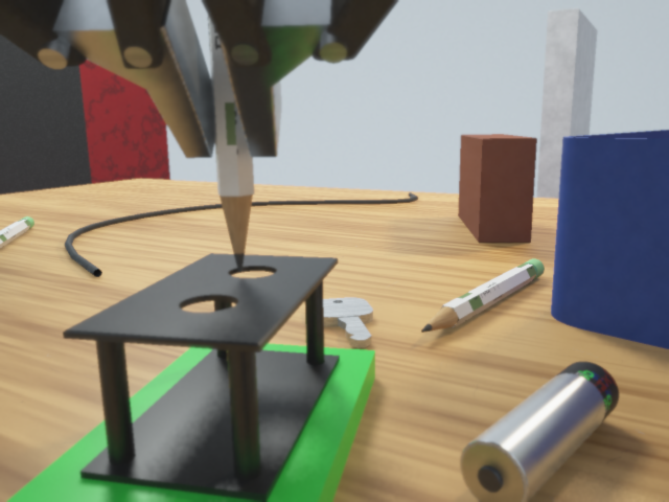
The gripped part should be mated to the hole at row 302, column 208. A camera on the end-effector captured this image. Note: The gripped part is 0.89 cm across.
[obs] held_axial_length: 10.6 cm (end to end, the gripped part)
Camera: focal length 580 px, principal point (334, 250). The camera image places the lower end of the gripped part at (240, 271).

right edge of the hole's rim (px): (238, 300)
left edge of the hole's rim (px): (178, 305)
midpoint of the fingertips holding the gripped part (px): (234, 131)
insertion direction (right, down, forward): [0.01, 0.98, 0.22]
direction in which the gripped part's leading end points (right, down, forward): [0.01, 0.98, 0.22]
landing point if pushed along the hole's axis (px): (240, 277)
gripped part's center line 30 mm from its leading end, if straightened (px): (233, 141)
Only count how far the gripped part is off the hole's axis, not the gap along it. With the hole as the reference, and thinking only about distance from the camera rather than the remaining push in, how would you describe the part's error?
Further from the camera than the target
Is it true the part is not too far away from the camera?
No
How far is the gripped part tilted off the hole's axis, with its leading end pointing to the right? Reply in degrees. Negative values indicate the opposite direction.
0.0
